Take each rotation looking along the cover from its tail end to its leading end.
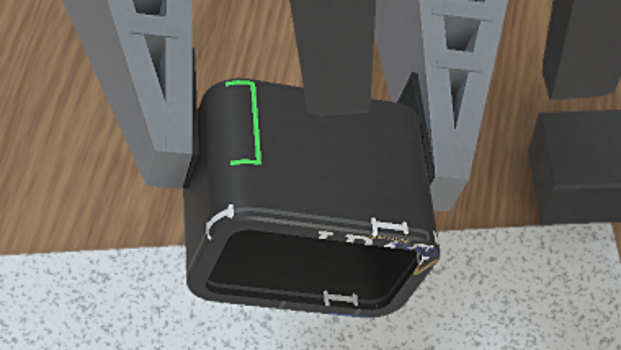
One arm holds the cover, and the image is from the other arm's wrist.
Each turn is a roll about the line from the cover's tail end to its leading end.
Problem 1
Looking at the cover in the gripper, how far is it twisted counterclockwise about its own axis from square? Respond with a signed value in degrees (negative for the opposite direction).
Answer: 4
